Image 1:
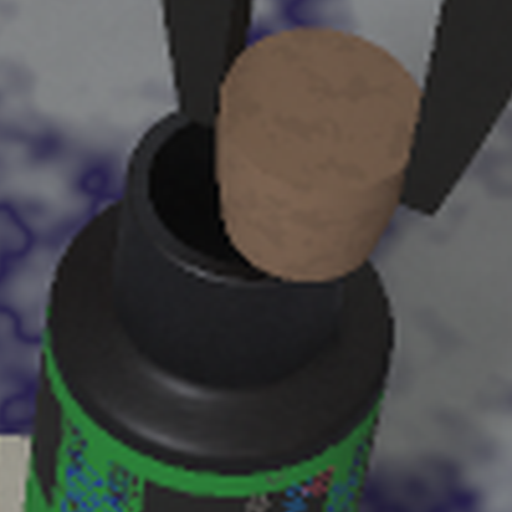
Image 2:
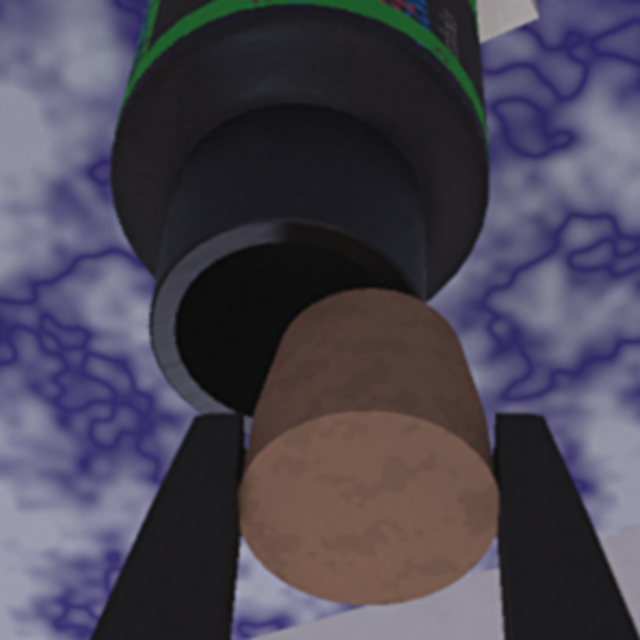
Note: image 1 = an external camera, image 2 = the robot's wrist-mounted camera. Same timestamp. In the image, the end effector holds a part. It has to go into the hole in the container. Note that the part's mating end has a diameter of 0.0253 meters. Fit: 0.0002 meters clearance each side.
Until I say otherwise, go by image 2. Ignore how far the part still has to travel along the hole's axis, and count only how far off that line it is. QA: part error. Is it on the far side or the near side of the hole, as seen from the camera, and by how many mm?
Far side, 1.8 mm

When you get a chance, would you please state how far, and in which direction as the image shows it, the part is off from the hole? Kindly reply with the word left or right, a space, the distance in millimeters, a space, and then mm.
right 9.5 mm
